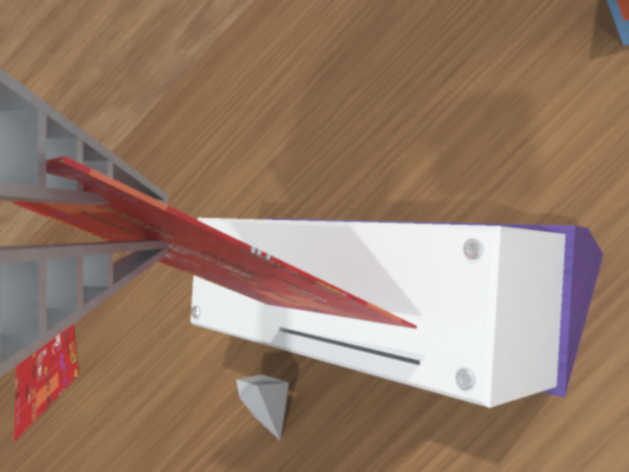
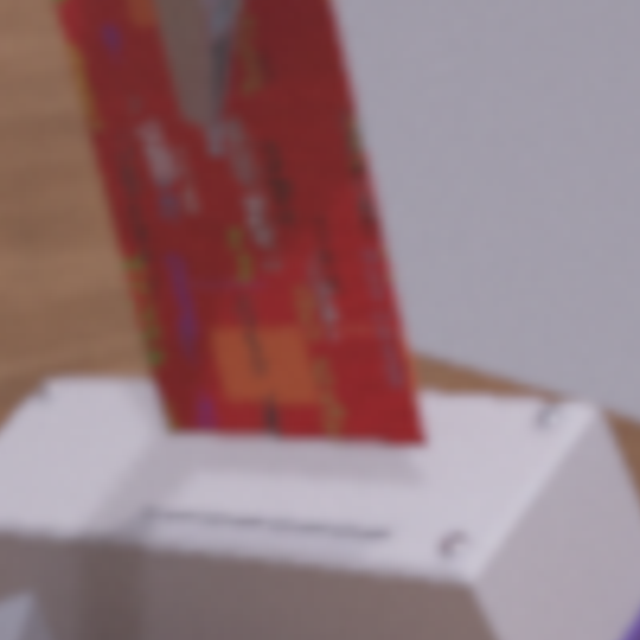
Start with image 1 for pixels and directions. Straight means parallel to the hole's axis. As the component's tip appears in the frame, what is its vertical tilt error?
Tip tilted down
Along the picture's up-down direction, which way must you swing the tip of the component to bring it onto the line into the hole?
Upward
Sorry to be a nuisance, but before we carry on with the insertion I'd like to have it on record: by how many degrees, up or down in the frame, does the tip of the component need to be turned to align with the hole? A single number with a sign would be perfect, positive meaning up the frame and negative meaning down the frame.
+18°
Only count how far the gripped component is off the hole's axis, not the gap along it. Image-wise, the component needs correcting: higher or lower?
Lower
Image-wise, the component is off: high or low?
High
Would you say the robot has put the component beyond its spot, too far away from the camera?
No
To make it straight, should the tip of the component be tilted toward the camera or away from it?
The tip should be tilted 4° toward the camera.
